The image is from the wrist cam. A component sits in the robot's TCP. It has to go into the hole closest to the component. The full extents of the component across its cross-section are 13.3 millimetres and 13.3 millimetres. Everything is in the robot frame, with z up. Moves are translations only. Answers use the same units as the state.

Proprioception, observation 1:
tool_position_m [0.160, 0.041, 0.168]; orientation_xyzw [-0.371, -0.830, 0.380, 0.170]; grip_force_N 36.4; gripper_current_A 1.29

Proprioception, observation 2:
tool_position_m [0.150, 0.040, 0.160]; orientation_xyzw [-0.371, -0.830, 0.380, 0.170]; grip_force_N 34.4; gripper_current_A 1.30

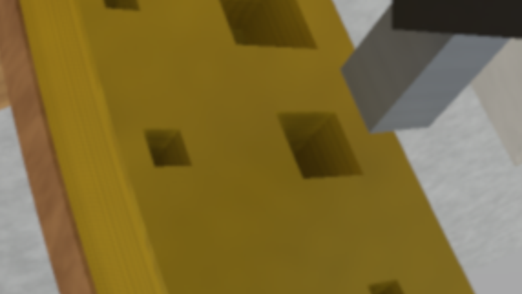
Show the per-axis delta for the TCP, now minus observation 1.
[-0.010, -0.001, -0.008]
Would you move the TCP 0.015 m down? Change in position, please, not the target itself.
[0.000, 0.000, -0.015]
